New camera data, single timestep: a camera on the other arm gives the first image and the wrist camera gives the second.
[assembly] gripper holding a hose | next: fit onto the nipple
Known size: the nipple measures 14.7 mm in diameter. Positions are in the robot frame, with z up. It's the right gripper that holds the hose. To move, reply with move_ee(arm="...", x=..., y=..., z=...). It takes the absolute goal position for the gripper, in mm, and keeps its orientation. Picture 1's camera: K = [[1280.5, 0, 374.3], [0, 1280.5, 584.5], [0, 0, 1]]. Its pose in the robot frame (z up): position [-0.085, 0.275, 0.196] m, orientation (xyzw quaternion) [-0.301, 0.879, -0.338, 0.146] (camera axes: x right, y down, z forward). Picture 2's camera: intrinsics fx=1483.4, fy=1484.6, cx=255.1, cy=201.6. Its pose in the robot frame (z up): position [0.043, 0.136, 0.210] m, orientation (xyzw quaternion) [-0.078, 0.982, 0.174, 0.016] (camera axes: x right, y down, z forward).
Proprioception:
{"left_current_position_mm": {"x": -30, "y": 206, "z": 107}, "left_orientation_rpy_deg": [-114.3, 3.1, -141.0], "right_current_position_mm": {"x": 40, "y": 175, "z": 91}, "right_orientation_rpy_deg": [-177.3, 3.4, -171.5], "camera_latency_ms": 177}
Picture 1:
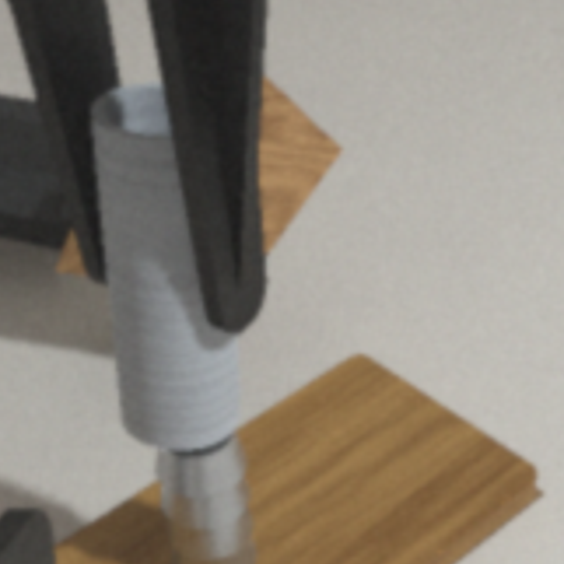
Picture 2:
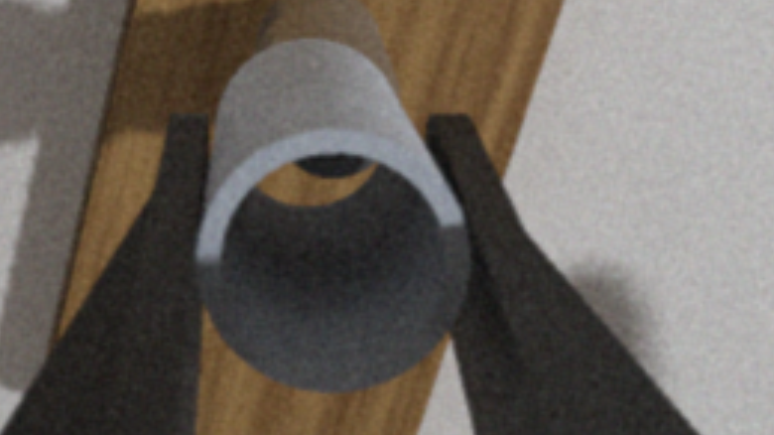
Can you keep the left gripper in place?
move_ee(arm="left", x=-30, y=206, z=107)
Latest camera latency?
177 ms
